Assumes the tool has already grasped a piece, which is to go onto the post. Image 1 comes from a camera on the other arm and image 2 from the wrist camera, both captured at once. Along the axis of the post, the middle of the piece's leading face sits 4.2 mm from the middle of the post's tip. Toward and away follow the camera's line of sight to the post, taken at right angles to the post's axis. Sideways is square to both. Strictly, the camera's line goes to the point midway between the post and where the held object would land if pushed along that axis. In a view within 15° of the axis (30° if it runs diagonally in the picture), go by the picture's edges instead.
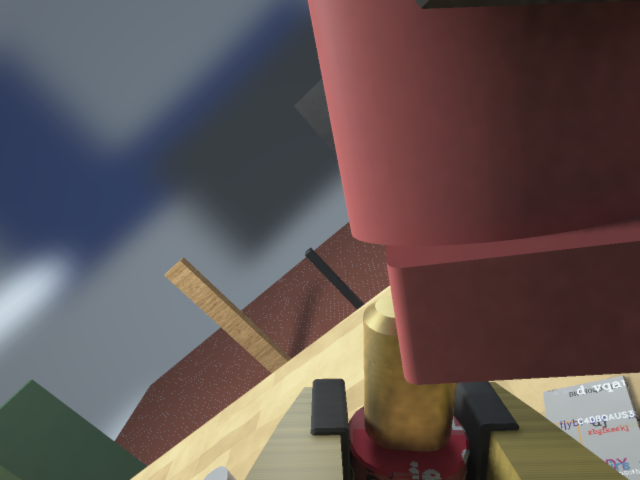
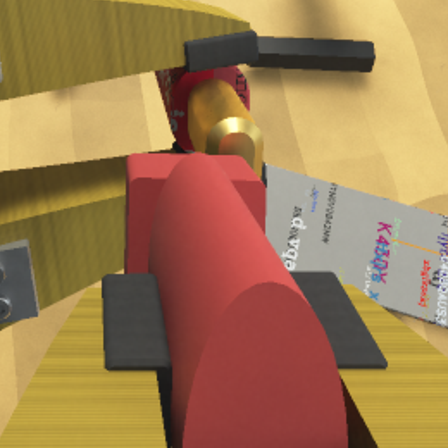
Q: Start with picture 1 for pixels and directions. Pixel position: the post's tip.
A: (412, 306)

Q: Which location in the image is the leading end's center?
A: (501, 322)

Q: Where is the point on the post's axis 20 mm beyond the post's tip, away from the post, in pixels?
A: (418, 190)

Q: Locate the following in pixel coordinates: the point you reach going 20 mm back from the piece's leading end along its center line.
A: (497, 181)

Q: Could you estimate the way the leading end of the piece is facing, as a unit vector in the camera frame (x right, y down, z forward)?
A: [0.20, 0.90, 0.39]

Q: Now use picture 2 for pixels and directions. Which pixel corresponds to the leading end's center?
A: (183, 227)

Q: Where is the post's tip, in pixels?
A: (235, 163)

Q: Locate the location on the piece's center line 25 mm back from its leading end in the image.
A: (203, 288)

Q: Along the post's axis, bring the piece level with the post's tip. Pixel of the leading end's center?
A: (181, 216)

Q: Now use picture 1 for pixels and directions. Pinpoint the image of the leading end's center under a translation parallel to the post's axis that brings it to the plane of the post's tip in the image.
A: (497, 347)

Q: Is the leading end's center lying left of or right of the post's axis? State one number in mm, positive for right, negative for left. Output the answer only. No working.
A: 13

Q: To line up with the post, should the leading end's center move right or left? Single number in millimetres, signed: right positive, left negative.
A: -13

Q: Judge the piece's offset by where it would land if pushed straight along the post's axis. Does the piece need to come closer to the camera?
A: No.

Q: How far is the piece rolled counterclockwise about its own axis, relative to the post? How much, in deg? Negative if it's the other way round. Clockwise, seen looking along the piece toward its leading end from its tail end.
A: -1

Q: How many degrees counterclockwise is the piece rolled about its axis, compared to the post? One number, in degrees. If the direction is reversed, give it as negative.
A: -1

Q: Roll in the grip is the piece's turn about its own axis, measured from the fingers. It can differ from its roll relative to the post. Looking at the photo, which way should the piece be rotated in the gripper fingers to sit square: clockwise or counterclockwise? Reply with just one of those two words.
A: counterclockwise

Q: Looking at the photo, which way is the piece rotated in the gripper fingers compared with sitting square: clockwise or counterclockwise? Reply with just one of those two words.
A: clockwise

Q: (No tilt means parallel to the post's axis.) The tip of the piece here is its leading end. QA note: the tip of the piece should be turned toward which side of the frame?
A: Left

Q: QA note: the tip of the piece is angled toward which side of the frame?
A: Right

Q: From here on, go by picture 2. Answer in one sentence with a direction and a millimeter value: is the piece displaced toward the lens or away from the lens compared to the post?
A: It is displaced 7 mm away from the lens.

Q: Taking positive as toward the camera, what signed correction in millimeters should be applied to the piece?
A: +7 mm
